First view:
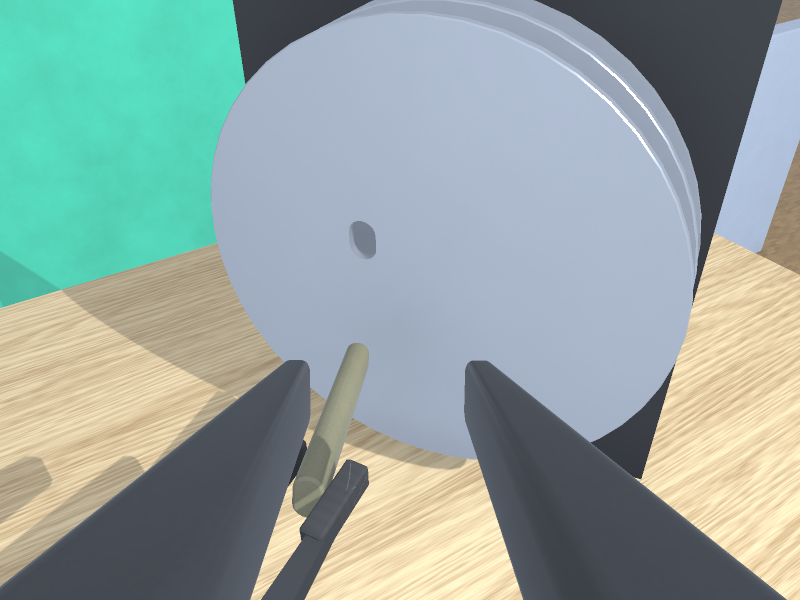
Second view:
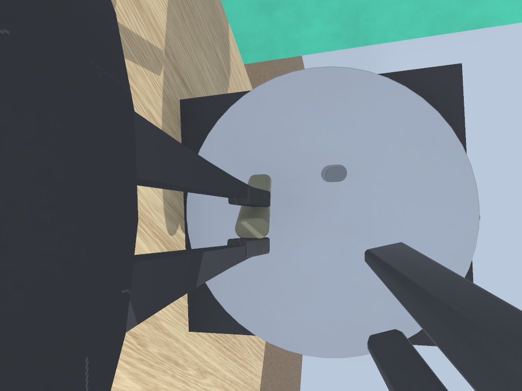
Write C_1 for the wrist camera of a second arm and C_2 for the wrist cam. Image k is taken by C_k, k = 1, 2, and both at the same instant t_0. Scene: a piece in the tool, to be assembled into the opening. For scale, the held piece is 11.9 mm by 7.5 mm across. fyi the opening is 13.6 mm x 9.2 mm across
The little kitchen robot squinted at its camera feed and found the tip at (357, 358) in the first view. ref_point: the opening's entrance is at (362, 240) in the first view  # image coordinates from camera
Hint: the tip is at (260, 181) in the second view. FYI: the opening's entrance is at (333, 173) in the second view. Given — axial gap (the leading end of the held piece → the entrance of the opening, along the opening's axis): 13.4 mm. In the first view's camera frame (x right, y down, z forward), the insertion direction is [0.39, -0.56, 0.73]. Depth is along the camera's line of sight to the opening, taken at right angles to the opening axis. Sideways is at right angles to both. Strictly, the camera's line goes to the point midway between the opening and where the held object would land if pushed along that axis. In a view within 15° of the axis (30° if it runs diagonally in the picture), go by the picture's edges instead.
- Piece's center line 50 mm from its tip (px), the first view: (326, 445)
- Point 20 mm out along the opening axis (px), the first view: (332, 273)
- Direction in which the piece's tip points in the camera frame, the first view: [0.11, -0.39, 0.91]
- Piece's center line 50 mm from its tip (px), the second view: (255, 210)
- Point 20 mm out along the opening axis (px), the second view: (329, 170)
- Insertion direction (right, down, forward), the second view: [0.29, 0.01, 0.96]
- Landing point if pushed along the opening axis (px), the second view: (267, 182)
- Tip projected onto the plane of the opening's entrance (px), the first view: (374, 334)
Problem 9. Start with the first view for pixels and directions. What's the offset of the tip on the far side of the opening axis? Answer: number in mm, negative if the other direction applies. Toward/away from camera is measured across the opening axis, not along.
29.3
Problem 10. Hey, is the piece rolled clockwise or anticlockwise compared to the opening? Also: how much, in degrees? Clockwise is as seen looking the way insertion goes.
Clockwise, 2°
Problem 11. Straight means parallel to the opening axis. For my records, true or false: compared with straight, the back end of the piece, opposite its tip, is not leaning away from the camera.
True
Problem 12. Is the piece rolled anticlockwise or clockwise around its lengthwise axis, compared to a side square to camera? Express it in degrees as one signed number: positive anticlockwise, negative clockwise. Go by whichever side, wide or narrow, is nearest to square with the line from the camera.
14
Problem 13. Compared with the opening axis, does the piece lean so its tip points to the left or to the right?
Left
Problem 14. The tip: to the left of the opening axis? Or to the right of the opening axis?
Right
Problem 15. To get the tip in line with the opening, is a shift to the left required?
Yes
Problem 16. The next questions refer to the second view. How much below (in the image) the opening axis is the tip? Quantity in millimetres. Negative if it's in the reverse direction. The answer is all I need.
4.2
